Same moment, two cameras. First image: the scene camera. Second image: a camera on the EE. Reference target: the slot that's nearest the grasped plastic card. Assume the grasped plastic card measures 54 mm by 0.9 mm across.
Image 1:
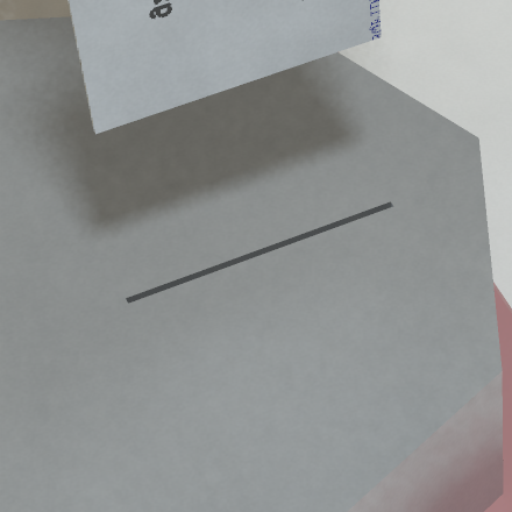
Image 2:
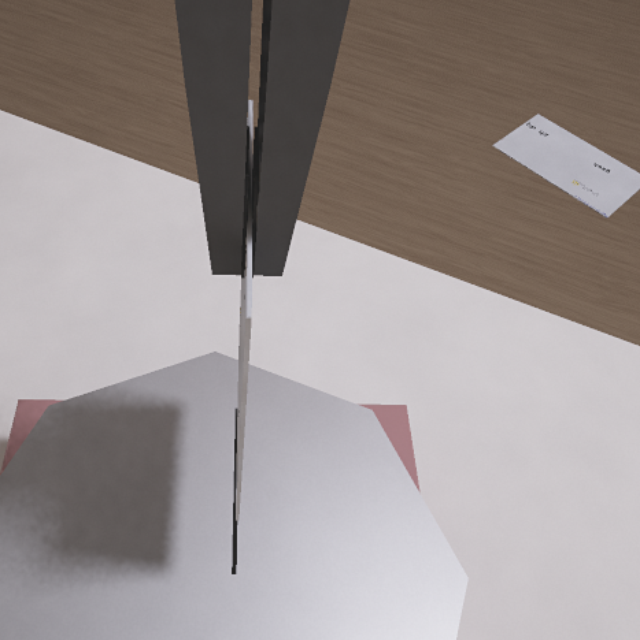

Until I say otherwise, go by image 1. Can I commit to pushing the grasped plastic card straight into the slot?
Yes. It's lined up and straight, so guide it straight in.
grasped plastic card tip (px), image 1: (240, 83)
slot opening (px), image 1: (262, 251)
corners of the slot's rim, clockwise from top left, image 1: (130, 296), (386, 203), (389, 207), (132, 301)
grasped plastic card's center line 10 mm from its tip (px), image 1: (235, 41)
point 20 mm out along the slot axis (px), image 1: (252, 178)
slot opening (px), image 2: (235, 484)
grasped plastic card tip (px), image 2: (239, 420)
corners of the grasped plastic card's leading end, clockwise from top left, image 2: (238, 341), (241, 341), (239, 514), (235, 514)
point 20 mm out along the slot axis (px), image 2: (237, 458)
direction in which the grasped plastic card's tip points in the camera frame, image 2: [-0.06, 0.64, 0.76]
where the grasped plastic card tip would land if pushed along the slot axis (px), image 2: (236, 485)
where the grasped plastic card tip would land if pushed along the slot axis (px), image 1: (262, 251)
